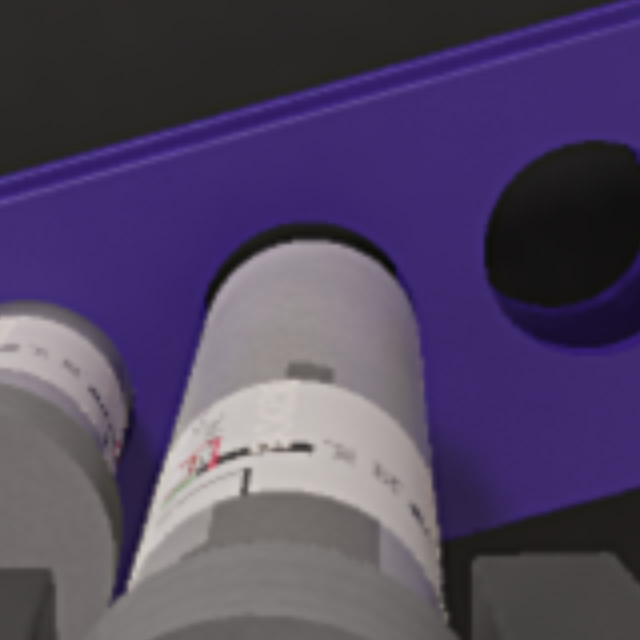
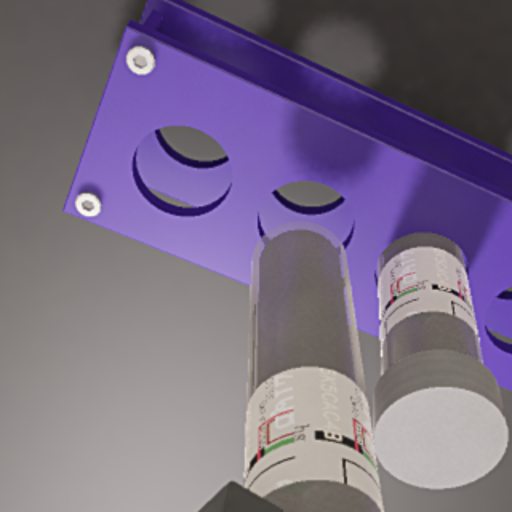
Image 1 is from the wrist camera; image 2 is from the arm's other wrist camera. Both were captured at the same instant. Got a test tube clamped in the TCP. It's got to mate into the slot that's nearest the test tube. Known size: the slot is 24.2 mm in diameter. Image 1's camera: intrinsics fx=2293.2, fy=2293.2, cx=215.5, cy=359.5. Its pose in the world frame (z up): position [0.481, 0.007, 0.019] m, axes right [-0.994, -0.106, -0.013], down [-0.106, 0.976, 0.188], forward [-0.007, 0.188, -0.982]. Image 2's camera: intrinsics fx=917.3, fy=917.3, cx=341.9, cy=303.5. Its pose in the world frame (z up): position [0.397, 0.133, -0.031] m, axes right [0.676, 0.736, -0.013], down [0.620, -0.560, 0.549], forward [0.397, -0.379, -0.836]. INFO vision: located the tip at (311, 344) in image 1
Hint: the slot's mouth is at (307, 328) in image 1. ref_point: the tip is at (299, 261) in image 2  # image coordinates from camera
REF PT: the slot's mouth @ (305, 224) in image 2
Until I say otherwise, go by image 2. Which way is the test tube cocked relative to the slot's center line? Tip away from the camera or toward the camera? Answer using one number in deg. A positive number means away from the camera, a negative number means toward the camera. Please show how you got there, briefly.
Tip at (299, 261)
50 mm back along its center line: (306, 393)
If it were straight, that would be at (285, 396)
The difference has a component of 4.5 px toward the camera
At about 4.12 px/mm, that's 4.5 / 4.12 = 1.1 mm
Its tail end leans asin(1.1 / 50) = 1° that way, so its tip points away from the camera
So: 1

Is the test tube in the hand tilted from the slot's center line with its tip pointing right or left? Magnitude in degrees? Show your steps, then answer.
Tip at (299, 261)
50 mm back along its center line: (306, 393)
If it were straight, that would be at (285, 396)
The difference has a component of 20.5 px right
At about 5.29 px/mm, that's 20.5 / 5.29 = 3.9 mm
Its tail end leans asin(3.9 / 50) = 4° that way, so its tip points left
So: left, 4°
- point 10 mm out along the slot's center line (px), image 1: (310, 344)
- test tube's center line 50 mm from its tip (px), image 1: (297, 489)
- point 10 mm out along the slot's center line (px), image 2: (303, 244)
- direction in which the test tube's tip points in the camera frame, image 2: [-0.07, -0.54, 0.84]
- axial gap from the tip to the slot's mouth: 16.4 mm
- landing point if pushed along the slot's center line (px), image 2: (302, 228)
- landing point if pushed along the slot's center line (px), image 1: (307, 317)
